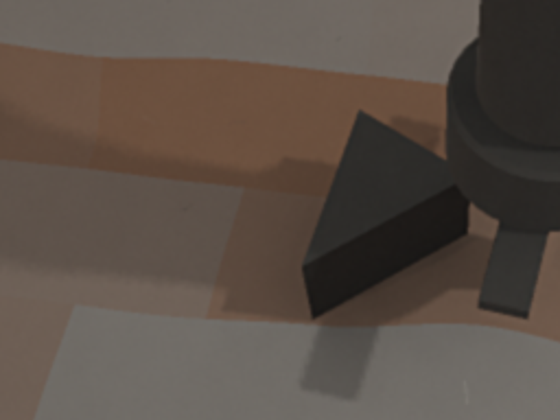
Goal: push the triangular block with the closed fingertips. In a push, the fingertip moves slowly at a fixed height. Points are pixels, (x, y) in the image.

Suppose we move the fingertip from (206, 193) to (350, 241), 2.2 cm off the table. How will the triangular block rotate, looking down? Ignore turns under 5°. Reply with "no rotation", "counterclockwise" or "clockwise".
counterclockwise
